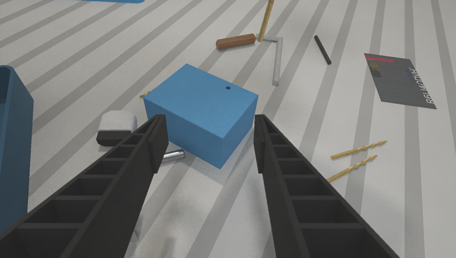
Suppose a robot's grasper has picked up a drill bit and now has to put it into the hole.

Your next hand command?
Tilt the drill bit's top 6.2° left and 4.3° closer to the camera, pivoting on its leading end. Shift the drill bit 18 mm left and 3 mm closer to the camera. Then slide it straight in.
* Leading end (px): (259, 41)
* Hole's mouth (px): (228, 87)
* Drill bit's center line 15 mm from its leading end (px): (265, 19)
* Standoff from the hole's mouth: 40 mm
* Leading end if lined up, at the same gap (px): (232, 40)
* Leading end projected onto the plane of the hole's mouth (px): (251, 88)
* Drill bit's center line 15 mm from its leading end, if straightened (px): (263, 19)
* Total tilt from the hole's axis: 7.5°
